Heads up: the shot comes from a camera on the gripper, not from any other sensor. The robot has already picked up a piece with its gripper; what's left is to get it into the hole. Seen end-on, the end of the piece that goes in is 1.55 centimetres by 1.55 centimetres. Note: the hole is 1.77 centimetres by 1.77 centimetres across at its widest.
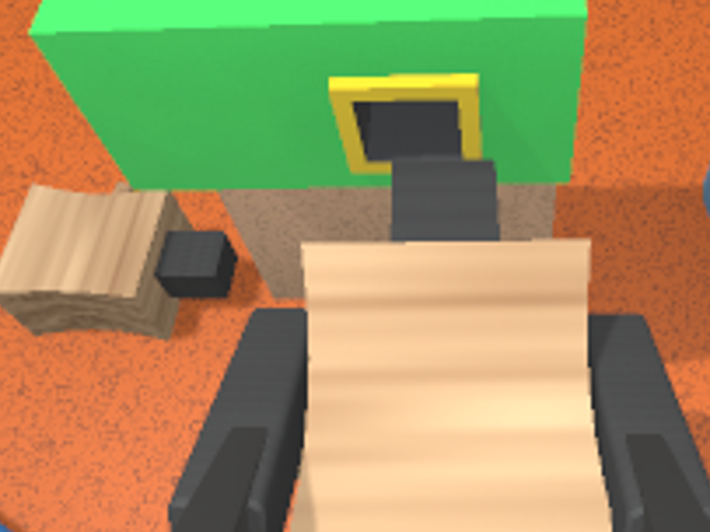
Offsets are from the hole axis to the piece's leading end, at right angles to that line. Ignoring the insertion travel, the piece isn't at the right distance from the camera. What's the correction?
Move it farther from the camera.
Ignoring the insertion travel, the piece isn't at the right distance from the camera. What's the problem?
It's too close to the camera.
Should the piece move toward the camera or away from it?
away
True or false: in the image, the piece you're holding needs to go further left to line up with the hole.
True
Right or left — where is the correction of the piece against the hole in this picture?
Left
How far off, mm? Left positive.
-5.9 mm
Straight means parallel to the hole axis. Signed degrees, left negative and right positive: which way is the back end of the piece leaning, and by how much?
+2°
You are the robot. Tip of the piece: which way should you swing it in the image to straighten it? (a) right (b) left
a
